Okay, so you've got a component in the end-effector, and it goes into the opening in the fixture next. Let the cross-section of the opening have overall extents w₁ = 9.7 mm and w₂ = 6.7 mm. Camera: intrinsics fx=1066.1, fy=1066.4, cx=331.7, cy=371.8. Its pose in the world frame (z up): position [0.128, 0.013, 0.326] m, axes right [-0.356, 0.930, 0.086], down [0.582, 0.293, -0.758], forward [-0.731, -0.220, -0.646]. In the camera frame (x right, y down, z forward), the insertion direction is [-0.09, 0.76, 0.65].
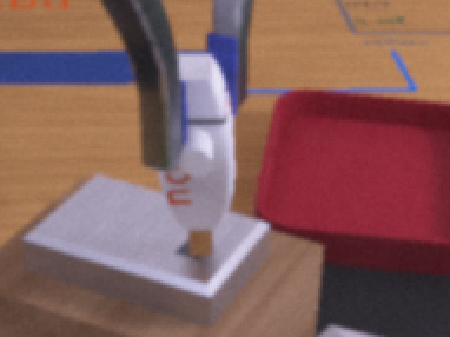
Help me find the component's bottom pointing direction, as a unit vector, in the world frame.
[-0.13, -0.01, -0.99]

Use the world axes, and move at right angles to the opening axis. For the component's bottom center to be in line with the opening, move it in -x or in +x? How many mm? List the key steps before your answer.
Move right ≈ -1.7 mm, along [-0.44, 0.90, 0.00]
Move away from the camera ≈ 1.9 mm, along [-0.90, -0.44, 0.00]
x: -1.7 × -0.44 + 1.9 × -0.9 = -1.0 mm
Answer: -x, 1.0 mm

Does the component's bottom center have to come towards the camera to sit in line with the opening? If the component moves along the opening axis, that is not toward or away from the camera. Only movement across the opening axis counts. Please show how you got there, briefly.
Bottom at (201, 244), opening at (194, 247)
Gap along the axis ≈ 2.2 mm
Pushed straight in, it lands at (201, 251)
Its miss has a component of 4.1 px towards the camera
Scale that way ≈ 2.15 px/mm
Offset = 4.1 / 2.15 = 1.9 mm
Answer: No

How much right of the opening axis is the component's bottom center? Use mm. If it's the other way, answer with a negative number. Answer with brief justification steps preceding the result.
Bottom at (201, 244), opening at (194, 247)
Gap along the axis ≈ 2.2 mm
Pushed straight in, it lands at (201, 251)
Its miss has a component of 6.7 px right
Scale that way ≈ 3.84 px/mm
Offset = 6.7 / 3.84 = 1.7 mm
Answer: +1.7

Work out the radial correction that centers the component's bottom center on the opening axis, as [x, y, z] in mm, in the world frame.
[-0.9, -2.4, 0.0]

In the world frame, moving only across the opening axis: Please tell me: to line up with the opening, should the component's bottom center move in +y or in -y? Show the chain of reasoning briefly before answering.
Move right ≈ -1.7 mm, along [-0.44, 0.90, 0.00]
Move away from the camera ≈ 1.9 mm, along [-0.90, -0.44, 0.00]
y: -1.7 × 0.9 + 1.9 × -0.44 = -2.4 mm
Answer: -y

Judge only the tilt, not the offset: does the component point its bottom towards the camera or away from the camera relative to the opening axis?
Away

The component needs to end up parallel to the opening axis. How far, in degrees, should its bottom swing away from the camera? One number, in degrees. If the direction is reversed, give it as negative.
-7

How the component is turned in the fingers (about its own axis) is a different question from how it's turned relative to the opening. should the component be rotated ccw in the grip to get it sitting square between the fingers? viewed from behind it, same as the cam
no

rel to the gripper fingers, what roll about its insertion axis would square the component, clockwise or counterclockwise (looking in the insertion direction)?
clockwise

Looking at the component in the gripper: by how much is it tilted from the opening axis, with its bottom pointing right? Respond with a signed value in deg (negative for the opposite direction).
+3

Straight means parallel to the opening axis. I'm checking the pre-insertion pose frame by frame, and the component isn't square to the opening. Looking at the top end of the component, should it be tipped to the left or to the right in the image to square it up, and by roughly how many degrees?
To the right, about 3°

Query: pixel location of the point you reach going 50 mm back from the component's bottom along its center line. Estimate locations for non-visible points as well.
(192, 76)

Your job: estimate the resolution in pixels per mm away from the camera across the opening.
2.1

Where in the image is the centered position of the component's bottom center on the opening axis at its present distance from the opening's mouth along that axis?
(194, 240)

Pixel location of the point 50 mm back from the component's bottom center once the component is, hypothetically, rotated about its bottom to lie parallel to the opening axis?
(202, 62)

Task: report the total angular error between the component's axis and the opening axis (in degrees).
8 degrees
